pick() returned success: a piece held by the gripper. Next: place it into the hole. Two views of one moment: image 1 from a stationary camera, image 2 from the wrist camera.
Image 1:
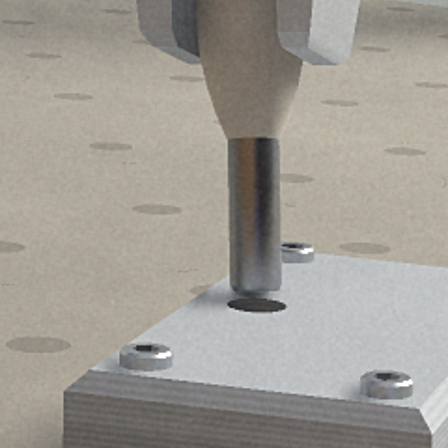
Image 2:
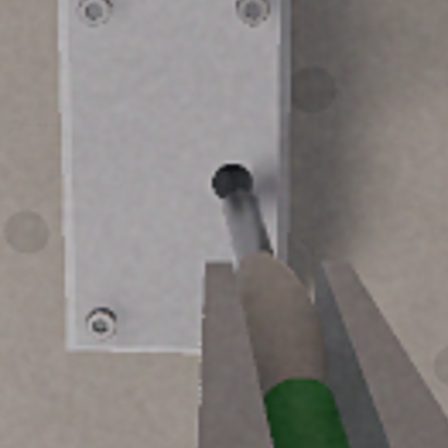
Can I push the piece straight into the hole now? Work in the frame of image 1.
No. Swing the piece's rear end 3 degrees right and 16 degrees to the near side, pivoting on its leading end. Shift the piece 3 mm to the near side. Then guide it straight in.
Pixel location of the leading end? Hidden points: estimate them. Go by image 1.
(256, 291)
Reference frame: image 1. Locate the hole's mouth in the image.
(256, 305)
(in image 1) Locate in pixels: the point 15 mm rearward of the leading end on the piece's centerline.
(253, 141)
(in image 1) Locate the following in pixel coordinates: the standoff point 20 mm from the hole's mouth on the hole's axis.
(265, 105)
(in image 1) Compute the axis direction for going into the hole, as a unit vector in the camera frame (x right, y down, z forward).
[-0.08, 0.96, 0.25]
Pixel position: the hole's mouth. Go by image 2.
(232, 183)
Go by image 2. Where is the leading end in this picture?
(239, 203)
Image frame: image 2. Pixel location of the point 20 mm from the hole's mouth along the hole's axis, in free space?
(235, 231)
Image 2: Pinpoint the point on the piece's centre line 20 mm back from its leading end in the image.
(264, 289)
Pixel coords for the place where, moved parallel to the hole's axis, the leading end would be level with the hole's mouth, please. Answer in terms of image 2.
(239, 201)
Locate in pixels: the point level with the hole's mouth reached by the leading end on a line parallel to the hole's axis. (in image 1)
(255, 298)
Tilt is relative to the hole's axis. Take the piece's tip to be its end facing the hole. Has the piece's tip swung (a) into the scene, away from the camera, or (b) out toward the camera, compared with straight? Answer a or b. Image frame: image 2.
b
